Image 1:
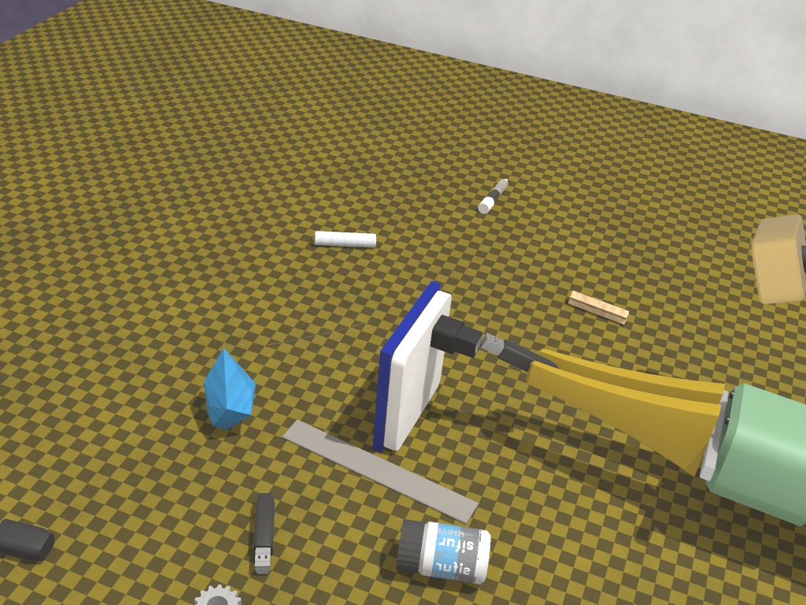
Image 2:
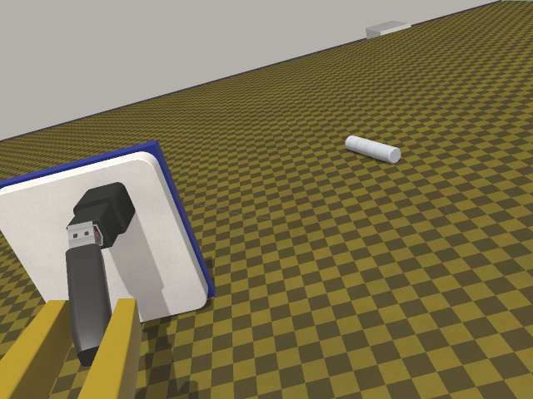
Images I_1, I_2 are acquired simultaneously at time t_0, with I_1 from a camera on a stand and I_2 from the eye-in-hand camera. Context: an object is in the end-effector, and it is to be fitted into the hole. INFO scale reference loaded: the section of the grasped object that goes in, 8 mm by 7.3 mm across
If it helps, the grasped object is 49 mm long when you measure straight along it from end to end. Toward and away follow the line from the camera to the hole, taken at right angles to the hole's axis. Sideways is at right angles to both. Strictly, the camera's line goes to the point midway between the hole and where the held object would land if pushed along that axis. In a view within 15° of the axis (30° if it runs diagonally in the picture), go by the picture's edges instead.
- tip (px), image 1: (483,340)
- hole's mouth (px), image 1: (478,345)
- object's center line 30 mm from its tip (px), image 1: (527,360)
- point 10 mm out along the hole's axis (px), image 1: (493,350)
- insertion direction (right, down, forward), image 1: [-0.91, -0.31, 0.28]
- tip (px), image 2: (82,230)
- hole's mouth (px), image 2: (89,237)
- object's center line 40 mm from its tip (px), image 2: (93,327)
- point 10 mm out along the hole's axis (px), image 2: (79,252)
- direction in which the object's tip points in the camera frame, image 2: [-0.37, -0.65, 0.67]
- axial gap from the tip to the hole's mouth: 2.8 mm
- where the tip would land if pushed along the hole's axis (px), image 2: (84,226)
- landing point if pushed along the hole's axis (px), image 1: (479,338)
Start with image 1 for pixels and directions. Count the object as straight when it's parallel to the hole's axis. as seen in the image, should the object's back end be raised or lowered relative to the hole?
it should be raised.
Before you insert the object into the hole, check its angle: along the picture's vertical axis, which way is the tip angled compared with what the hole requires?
Up
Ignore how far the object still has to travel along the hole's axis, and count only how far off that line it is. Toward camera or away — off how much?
2.8 mm toward the camera.
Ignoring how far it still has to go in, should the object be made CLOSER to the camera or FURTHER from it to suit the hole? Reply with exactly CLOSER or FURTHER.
FURTHER
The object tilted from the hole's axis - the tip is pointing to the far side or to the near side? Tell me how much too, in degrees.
near side, 25°
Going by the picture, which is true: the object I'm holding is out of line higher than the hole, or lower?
higher
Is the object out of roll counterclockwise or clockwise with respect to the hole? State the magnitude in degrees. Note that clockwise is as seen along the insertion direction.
clockwise, 15°
